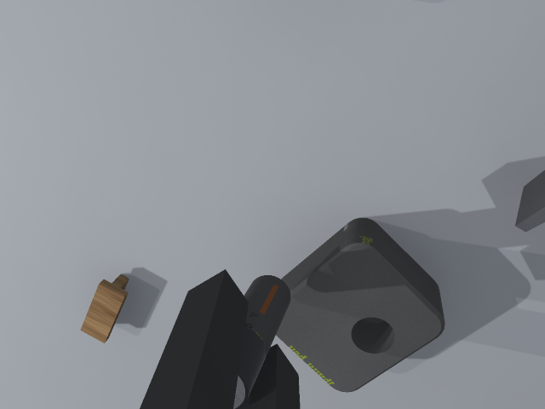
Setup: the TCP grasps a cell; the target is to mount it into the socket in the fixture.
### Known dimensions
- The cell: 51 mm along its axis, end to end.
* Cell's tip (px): (270, 294)
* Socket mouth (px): (372, 335)
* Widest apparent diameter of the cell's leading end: 43 px
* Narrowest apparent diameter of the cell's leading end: 37 px
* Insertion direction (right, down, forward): [0.21, -0.37, 0.91]
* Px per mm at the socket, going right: 2.9
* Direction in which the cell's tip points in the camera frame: [0.25, -0.30, 0.92]
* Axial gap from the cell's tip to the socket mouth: 0.0113 m
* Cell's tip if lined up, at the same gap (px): (371, 355)
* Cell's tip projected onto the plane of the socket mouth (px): (276, 277)
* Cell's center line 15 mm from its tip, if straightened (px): (260, 319)

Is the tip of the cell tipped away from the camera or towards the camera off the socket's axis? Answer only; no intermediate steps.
Away

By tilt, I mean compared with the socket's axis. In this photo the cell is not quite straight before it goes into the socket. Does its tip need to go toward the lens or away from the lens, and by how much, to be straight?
Toward the lens, 3.5°

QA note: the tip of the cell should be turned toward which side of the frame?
Left

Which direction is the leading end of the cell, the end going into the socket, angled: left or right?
right

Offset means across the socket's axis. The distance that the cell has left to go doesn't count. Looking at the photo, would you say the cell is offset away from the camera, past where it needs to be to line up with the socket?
No

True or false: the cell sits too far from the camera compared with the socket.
False

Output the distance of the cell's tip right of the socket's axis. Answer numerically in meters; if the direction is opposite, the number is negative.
-0.0370

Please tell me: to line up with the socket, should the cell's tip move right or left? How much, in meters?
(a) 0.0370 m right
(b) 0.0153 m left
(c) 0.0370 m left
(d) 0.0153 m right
a
